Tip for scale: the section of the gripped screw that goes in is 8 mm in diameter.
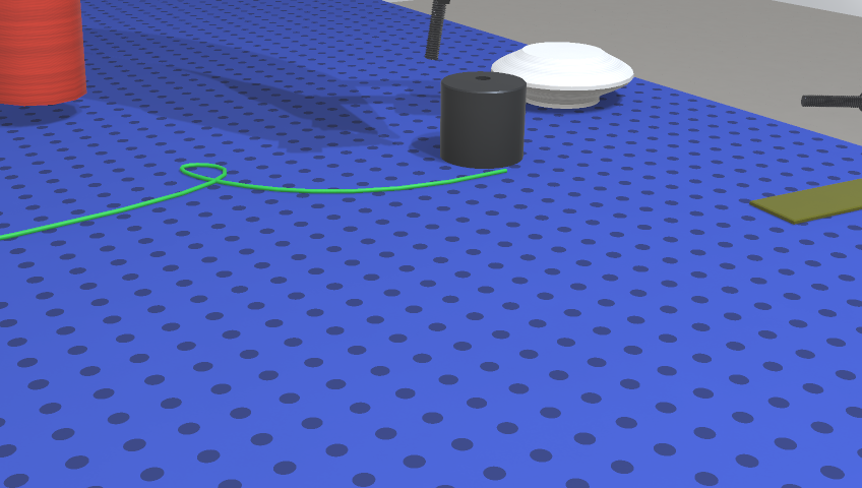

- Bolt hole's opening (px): (482, 78)
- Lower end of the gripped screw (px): (431, 58)
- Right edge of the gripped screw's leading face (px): (438, 59)
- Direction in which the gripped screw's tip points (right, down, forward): [-0.15, 0.91, 0.40]
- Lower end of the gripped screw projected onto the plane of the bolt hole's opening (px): (431, 79)
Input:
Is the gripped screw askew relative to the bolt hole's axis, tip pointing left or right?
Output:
Left
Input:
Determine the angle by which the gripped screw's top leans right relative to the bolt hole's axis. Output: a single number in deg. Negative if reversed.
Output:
7.9
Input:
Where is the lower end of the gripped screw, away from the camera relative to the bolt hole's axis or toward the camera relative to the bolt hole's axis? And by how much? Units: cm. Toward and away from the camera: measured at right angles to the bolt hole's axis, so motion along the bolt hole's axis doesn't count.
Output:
Unclear from this view: somewhere between 1.00 cm toward and 0.10 cm away. A closer look or another angle would help.
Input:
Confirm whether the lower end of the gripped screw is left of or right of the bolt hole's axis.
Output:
Left
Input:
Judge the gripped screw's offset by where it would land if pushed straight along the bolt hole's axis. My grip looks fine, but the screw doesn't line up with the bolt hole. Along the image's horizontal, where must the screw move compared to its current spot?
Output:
To the right of it.
